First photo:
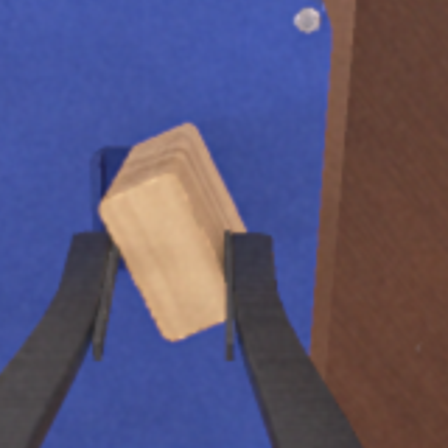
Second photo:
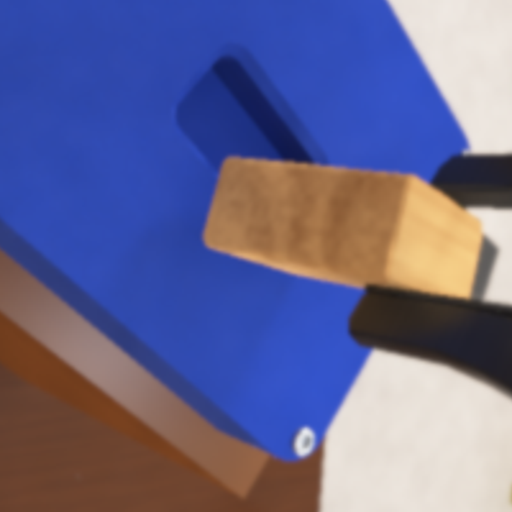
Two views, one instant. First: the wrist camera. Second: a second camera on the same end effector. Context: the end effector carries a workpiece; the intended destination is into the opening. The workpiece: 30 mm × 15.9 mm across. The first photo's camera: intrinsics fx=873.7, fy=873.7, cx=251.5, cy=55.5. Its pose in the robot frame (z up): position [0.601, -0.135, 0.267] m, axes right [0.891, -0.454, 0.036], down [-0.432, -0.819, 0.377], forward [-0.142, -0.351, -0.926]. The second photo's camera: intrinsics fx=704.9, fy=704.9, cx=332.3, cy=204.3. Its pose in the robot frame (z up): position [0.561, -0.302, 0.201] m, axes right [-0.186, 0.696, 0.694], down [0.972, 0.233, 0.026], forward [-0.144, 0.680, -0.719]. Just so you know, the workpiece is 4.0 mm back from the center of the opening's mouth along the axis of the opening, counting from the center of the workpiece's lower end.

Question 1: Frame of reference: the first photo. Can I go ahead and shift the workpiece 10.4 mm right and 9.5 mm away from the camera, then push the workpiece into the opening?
No. That move goes the wrong way. Tilt the workpiece's tail end 5° right and 11° away from the camera, pivoting on its leading end. Twist it 27° clockwise, as seen from its tail end. Move the workpiece 10.4 mm left and 9.5 mm away from the camera. Then slide it straight in.
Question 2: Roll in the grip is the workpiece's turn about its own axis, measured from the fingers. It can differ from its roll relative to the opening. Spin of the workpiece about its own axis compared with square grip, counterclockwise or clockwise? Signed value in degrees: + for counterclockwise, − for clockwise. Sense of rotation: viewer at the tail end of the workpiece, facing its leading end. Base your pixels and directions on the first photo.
26
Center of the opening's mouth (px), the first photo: x=141, y=215
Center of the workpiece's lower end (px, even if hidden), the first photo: x=189, y=193
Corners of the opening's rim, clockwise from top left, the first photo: x=98, y=152, x=181, y=153, x=181, y=275, x=102, y=274
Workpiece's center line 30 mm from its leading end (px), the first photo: x=174, y=246
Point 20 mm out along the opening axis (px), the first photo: x=133, y=268
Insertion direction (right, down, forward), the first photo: [-0.04, -0.38, 0.93]
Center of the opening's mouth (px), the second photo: x=258, y=144
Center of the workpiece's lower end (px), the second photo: x=264, y=219
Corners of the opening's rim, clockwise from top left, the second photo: x=234, y=45, x=327, y=170, x=280, y=237, x=174, y=114
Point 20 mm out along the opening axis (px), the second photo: x=331, y=140
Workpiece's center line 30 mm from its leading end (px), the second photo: x=407, y=242
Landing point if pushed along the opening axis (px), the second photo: x=251, y=218
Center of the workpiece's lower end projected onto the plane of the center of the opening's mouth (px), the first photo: x=190, y=184
